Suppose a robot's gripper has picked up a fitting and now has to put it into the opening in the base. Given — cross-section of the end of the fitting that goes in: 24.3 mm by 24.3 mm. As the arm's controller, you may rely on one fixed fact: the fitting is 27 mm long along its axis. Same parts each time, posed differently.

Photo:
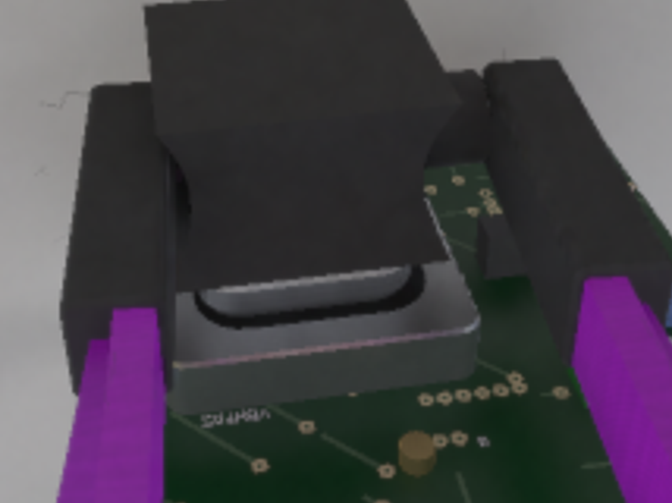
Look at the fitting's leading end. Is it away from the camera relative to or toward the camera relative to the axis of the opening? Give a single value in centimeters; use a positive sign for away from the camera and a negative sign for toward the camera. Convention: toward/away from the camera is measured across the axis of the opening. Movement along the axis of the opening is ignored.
0.00
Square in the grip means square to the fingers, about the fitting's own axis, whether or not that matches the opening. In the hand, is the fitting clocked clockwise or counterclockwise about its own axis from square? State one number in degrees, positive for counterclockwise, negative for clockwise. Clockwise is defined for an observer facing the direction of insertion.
4.6
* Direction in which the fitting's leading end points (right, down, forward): [0.03, 0.85, 0.52]

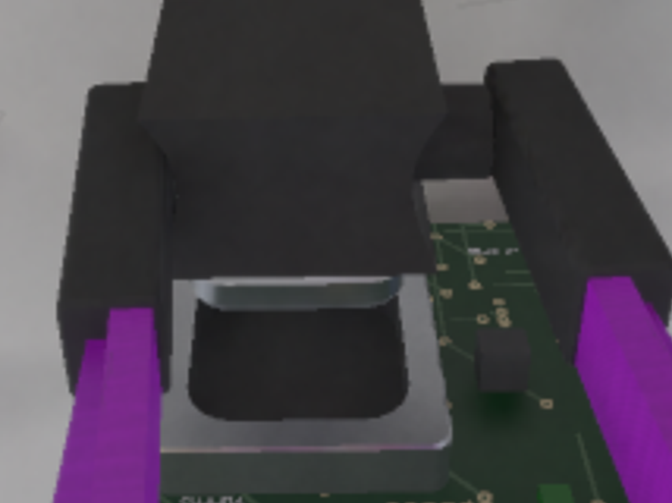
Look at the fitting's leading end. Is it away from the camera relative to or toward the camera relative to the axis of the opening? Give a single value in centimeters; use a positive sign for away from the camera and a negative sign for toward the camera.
0.00
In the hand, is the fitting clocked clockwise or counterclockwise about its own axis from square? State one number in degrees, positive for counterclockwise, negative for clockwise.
-4.4
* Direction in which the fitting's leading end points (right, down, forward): [0.03, 0.86, 0.51]

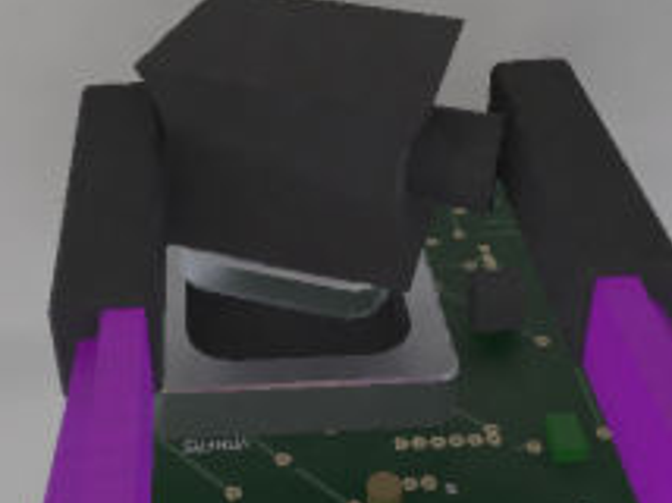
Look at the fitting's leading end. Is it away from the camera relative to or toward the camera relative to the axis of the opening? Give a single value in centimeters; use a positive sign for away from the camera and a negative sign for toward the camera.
-0.38
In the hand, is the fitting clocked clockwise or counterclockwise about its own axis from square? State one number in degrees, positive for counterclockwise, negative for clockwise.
-19.6
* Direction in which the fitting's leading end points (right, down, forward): [-0.05, 0.91, 0.41]

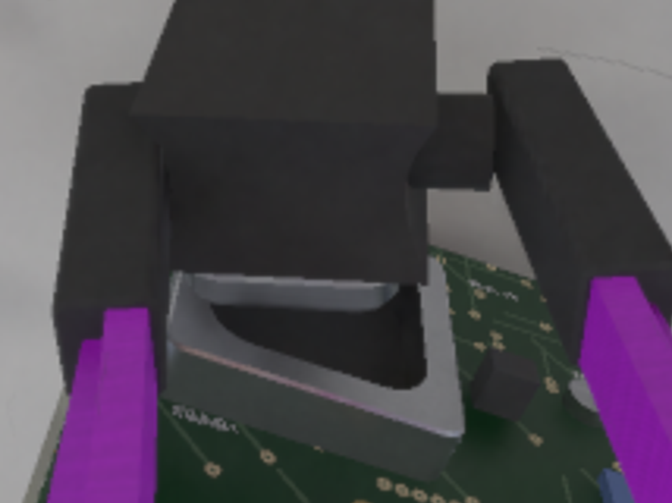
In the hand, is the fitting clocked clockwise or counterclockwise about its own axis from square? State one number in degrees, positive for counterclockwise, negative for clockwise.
-10.0
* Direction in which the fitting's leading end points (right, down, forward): [0.03, 0.85, 0.52]

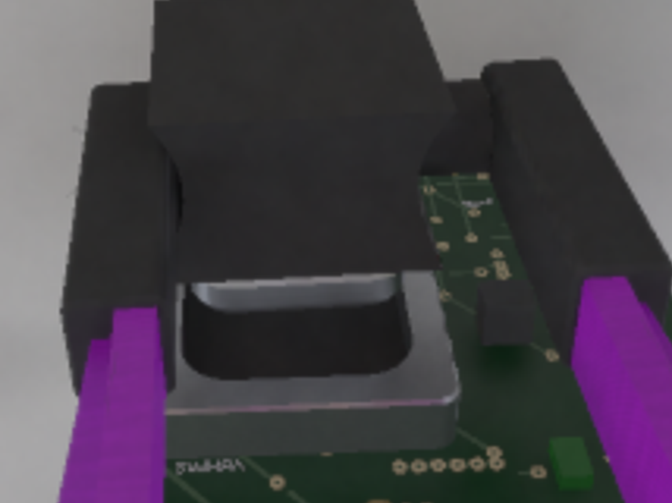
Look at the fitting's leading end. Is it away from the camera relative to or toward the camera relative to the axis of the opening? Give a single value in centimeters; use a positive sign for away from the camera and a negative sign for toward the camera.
0.24
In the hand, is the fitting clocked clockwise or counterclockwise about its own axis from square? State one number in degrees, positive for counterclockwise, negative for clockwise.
0.0
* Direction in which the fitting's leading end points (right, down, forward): [0.02, 0.86, 0.52]
